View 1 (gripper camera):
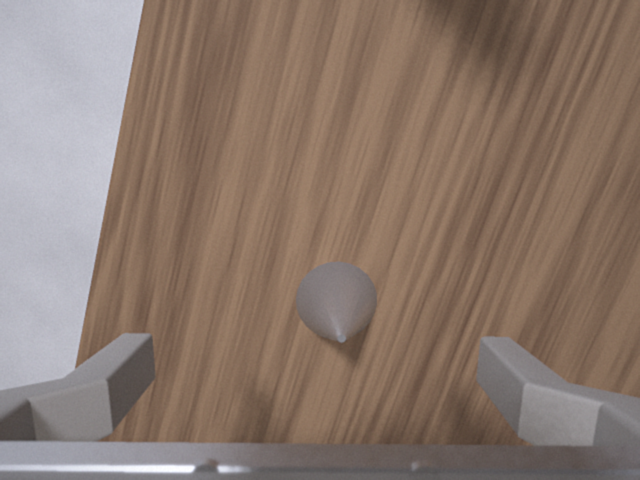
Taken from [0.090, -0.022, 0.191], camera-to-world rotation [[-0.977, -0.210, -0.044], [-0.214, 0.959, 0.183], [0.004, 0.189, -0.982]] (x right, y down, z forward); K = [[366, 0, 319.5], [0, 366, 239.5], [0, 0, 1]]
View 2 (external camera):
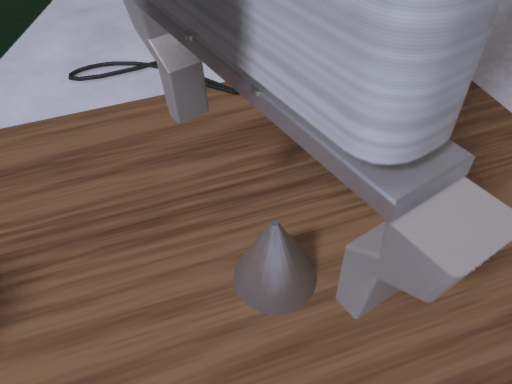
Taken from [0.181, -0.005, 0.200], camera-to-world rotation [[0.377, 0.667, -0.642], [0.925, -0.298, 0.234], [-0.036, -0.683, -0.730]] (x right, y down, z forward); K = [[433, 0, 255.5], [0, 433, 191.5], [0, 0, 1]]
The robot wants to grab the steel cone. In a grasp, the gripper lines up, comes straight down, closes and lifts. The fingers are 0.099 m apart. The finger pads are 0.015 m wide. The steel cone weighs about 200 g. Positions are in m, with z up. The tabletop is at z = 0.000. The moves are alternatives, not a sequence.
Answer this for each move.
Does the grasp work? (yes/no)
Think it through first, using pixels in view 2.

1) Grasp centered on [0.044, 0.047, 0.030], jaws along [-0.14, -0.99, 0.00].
Open fingertips: [165, 231] and [350, 191]
Their height above the table: 0.030 m
Way in: clear.
Between the pads: nothing. They close 0.005 m to the side of it.
Answer: no

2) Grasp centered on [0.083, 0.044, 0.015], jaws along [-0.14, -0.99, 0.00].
Open fingertips: [184, 313] and [381, 265]
Their height above the table: 0.015 m
Way in: clear.
The fingers overlap it by 0.014 m from their tips.
They meet a corner or a slope.
That's too steep for friction to hold.
Answer: no
